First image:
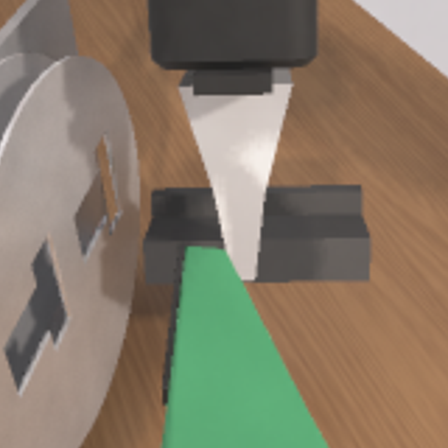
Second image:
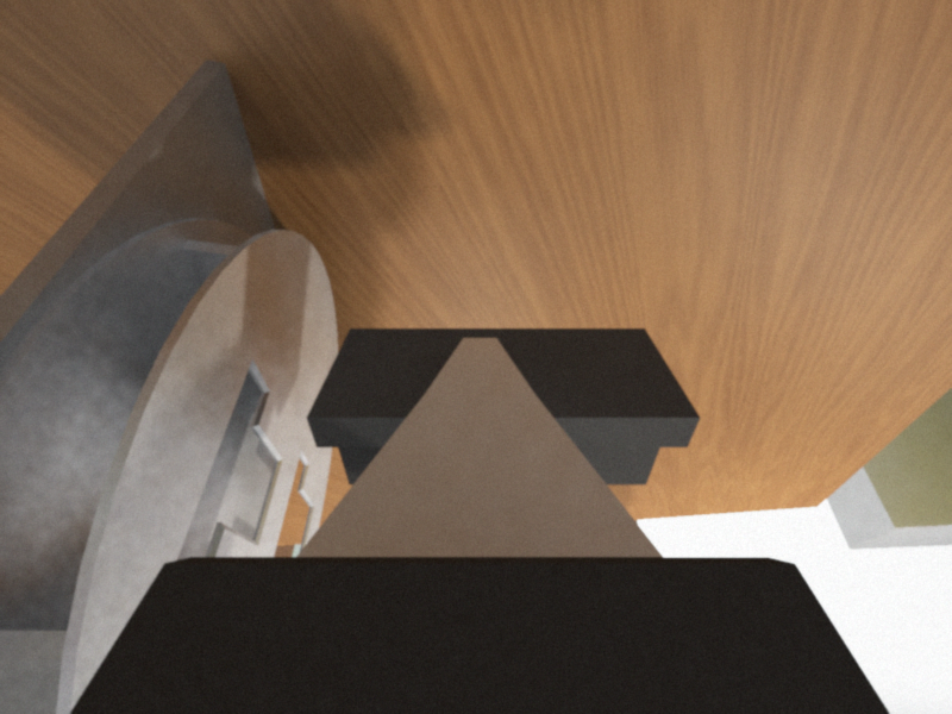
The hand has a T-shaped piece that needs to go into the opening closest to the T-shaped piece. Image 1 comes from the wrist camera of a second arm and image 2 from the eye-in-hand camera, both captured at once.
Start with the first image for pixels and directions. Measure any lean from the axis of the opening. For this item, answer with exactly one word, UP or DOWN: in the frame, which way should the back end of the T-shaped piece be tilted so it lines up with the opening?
DOWN
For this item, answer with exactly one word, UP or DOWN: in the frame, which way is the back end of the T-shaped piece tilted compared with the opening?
UP
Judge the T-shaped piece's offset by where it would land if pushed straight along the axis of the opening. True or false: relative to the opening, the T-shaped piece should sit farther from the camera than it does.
False
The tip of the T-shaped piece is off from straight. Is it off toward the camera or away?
toward
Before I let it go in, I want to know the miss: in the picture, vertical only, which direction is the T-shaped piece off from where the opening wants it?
Down
